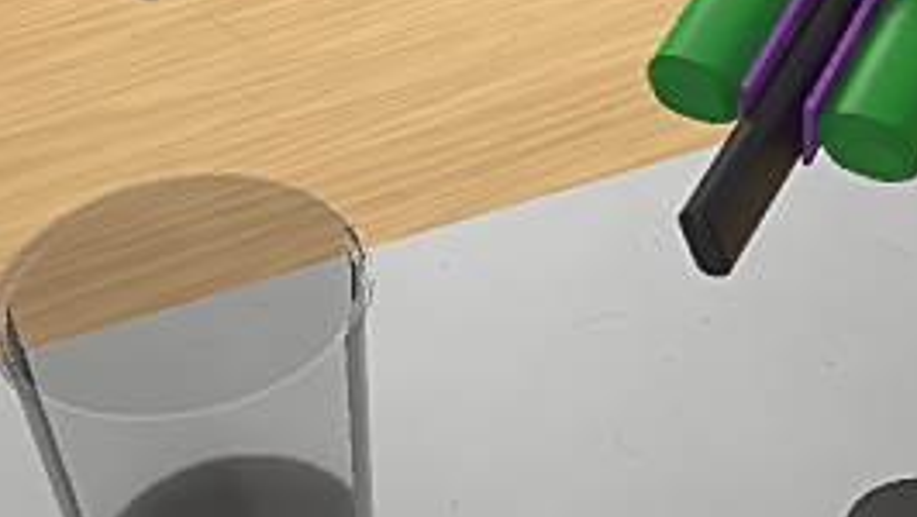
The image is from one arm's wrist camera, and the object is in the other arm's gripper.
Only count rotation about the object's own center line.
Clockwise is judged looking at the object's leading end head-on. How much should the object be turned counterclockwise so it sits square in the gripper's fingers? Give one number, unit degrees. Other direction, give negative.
-17
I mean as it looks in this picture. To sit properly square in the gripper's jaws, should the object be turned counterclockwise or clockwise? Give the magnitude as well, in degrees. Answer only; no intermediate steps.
Clockwise, 17°
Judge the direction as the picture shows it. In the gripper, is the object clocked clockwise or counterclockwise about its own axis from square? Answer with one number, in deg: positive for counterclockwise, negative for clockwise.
17
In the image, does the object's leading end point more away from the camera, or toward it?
Toward
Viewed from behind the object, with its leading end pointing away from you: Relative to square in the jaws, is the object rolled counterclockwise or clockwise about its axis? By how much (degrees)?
Clockwise, 17°
